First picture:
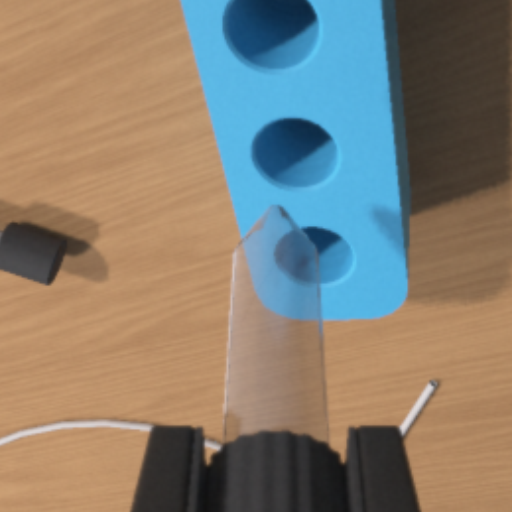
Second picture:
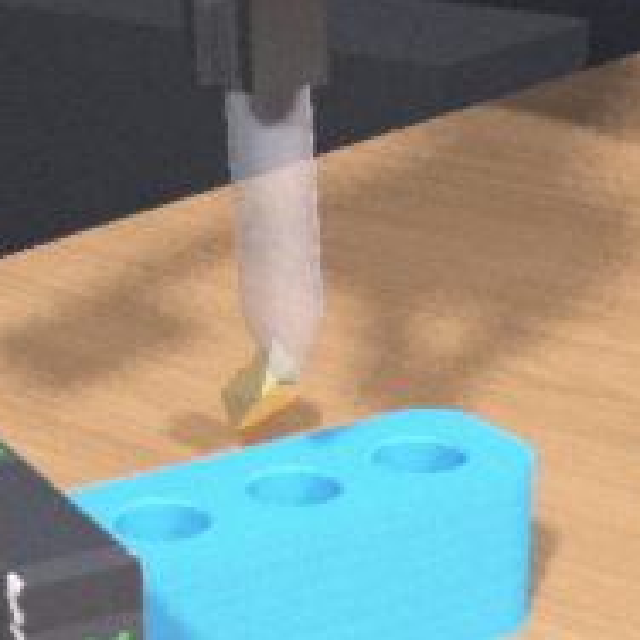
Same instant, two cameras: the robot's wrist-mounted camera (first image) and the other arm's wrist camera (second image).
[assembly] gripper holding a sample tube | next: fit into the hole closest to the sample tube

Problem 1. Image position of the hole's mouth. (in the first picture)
(295, 155)
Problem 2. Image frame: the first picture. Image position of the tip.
(275, 212)
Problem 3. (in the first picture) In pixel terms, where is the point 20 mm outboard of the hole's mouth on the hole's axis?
(279, 227)
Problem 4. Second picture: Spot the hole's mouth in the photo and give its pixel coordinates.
(293, 485)
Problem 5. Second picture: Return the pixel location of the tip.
(286, 382)
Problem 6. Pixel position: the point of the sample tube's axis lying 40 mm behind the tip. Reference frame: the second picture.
(269, 126)
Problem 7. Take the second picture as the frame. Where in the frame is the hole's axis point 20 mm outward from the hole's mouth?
(293, 369)
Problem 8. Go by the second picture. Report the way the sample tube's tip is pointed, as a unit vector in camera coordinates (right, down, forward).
[0.10, 0.96, 0.26]
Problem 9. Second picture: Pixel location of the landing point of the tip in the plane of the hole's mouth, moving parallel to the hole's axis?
(286, 489)
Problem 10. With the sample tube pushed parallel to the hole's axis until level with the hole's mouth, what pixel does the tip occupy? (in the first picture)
(291, 148)
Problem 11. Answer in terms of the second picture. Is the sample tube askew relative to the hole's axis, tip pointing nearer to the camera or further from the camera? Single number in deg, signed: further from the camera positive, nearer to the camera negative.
-7.7
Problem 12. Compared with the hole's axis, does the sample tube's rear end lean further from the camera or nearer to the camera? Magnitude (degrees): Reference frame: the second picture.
Further, 7.7 degrees
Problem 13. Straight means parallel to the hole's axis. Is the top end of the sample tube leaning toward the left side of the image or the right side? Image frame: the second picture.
Left side
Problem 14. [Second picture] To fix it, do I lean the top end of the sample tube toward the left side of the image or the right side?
Right side
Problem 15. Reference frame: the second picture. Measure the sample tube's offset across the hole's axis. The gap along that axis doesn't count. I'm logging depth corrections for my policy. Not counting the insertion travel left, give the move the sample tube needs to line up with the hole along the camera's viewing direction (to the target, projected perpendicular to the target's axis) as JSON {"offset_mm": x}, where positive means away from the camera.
{"offset_mm": 1.4}
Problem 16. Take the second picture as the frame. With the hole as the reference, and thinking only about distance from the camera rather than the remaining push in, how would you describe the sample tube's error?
Closer to the camera than the target
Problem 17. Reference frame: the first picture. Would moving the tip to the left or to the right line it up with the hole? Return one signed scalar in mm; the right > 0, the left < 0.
1.1
